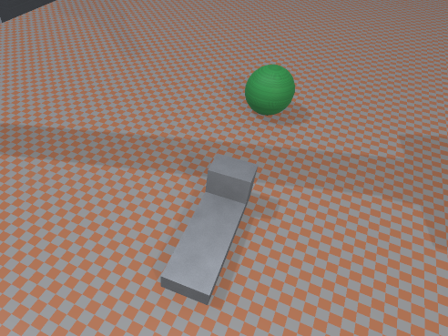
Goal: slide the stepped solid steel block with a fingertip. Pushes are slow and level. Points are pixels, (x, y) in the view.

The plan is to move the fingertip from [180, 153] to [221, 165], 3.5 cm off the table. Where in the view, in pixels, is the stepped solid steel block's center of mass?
[216, 216]

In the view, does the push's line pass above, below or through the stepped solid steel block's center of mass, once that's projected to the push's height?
Above it

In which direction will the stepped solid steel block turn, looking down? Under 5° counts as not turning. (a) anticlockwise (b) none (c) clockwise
c
